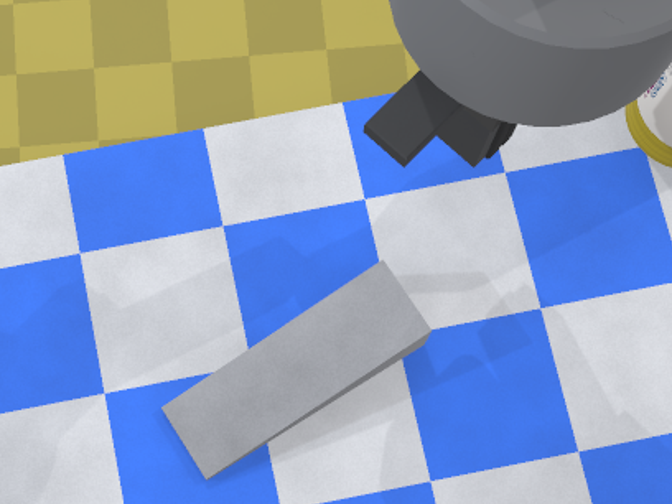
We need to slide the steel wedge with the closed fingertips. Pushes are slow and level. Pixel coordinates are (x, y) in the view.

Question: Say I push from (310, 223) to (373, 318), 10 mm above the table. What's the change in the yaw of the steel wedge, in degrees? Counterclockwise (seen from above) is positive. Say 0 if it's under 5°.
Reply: -24
